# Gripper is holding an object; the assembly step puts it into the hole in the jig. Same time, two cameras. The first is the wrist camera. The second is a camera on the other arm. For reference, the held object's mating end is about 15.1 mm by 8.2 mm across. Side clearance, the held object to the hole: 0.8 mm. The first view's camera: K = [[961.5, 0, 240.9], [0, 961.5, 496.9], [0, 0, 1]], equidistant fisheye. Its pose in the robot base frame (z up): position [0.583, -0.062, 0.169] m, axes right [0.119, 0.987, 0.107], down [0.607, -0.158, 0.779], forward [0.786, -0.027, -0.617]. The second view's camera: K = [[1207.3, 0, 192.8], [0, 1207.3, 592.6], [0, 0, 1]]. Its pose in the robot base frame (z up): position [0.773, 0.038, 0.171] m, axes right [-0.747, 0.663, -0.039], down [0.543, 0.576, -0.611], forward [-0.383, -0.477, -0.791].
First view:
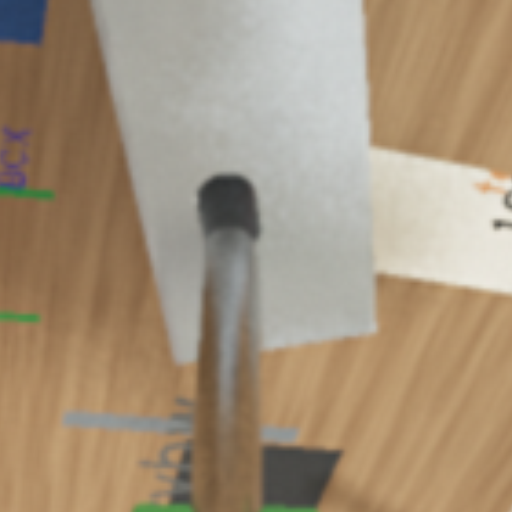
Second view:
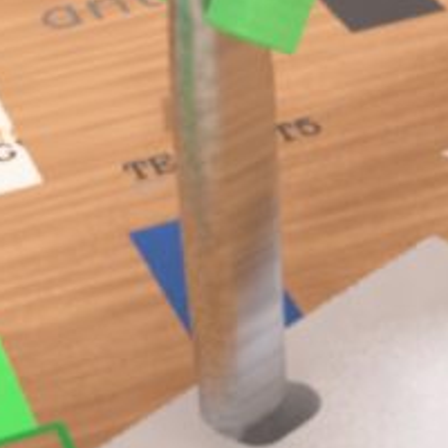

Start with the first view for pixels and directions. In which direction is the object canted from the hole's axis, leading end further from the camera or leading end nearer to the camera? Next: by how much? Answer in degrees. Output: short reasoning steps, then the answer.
Leading end at (233, 250)
50 mm back along its center line: (227, 474)
If it were straight, that would be at (272, 479)
The difference has a component of 9.8 px nearer to the camera
At about 4.82 px/mm, that's 9.8 / 4.82 = 2.0 mm
Its tail end leans asin(2.0 / 50) = 2° that way, so its leading end points further from the camera
Final answer: 2 degrees further

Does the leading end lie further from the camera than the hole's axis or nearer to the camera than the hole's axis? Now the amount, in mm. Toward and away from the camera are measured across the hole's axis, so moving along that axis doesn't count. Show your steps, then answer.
The first view: leading end at (233, 250), hole at (229, 214)
The second view: leading end at (245, 422), hole at (274, 413)
Let g be the gap along the axis, d the offset away from the first view's camera, and s the offset to the right in the first view
s ≈ -0.3 mm
In the first view it looks 6.1 mm out along the axis: 0.58 g + 0.82 d = 6.1
In the second view it looks -1.4 mm out along the axis: 0.72 g - 0.49 d - 0.49 s = -1.4
Solving: g = 2.0 mm, d = 6.0 mm
Final answer: 6.0 mm further

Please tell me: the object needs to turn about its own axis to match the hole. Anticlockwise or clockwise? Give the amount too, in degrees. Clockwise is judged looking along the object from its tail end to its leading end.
1 degree clockwise

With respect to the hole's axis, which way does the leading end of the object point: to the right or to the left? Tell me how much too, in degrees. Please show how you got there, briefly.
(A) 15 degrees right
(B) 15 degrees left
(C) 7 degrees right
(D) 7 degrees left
Leading end at (233, 250)
50 mm back along its center line: (227, 474)
If it were straight, that would be at (272, 479)
The difference has a component of 43.4 px to the left
At about 7.61 px/mm, that's 43.4 / 7.61 = 5.7 mm
Its tail end leans asin(5.7 / 50) = 7° that way, so its leading end points to the right
Final answer: C
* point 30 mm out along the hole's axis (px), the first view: (249, 334)
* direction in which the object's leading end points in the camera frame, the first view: [0.01, -0.77, 0.64]
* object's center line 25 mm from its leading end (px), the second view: (235, 279)
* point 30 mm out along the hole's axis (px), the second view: (277, 253)
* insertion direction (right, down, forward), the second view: [0.04, 0.61, 0.79]
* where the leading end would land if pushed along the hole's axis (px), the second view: (245, 431)
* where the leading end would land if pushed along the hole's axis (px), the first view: (232, 243)

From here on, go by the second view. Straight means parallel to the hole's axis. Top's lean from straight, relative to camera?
6° away from the camera.
